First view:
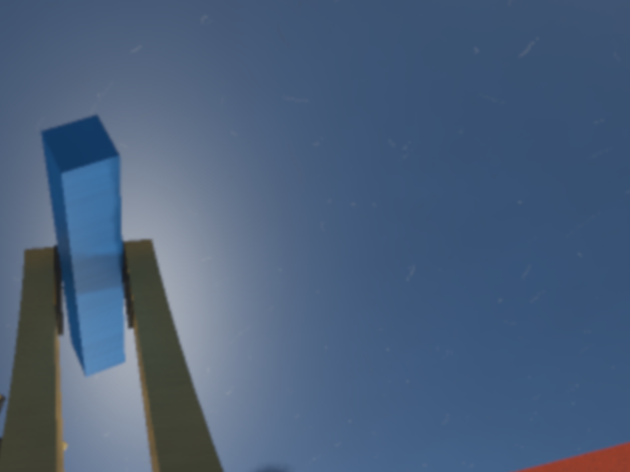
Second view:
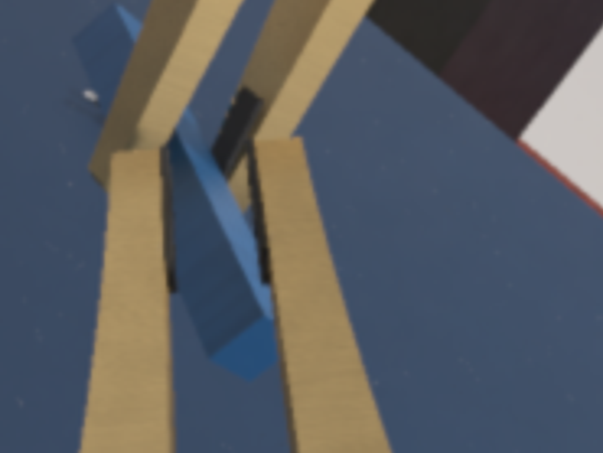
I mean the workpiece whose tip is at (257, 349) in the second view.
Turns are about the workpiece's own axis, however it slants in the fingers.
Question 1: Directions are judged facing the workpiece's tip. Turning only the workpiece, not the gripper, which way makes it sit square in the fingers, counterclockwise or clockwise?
counterclockwise
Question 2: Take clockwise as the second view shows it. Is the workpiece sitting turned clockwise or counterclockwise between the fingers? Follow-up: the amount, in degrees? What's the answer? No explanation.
17 degrees clockwise
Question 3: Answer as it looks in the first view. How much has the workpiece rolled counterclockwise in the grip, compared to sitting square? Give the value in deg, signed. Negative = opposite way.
17
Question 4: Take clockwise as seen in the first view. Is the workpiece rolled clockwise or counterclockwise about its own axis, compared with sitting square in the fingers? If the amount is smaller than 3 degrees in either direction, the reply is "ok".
counterclockwise
